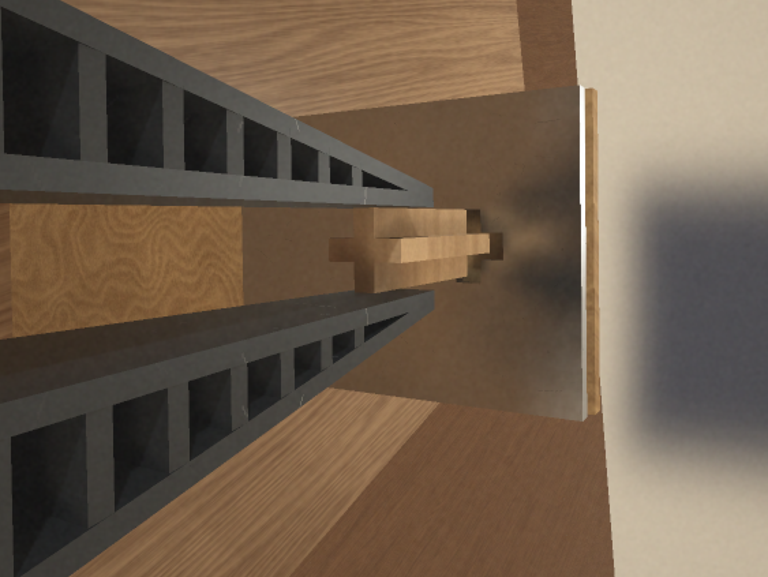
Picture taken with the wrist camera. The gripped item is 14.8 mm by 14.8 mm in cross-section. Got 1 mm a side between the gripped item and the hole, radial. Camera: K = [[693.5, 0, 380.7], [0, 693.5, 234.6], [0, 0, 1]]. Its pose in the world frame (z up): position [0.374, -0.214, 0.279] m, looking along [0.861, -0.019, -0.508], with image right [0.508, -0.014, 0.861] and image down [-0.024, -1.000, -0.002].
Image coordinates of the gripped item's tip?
(458, 243)
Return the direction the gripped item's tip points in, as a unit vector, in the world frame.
[1.00, 0.00, 0.00]
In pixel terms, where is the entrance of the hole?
(468, 246)
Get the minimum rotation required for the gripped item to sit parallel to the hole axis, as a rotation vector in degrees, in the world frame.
[0, 0, 0]
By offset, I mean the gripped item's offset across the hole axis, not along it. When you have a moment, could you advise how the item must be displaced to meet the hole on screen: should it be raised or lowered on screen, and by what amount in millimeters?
Lowered, 0.9 mm
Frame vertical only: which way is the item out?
Toward the top
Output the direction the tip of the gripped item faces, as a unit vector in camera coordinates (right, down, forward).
[0.51, -0.02, 0.86]
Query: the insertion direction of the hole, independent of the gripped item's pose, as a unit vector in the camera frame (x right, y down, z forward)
[0.51, -0.02, 0.86]
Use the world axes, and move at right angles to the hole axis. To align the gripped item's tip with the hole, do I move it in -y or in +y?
-y
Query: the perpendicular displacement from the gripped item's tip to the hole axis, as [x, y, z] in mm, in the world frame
[0.0, -0.9, 0.1]
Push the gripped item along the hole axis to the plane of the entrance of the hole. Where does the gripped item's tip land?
(467, 242)
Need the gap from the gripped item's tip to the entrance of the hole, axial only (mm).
5.3 mm
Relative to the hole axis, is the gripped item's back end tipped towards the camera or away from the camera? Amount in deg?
0.0 degrees
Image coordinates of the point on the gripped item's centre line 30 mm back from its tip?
(391, 248)
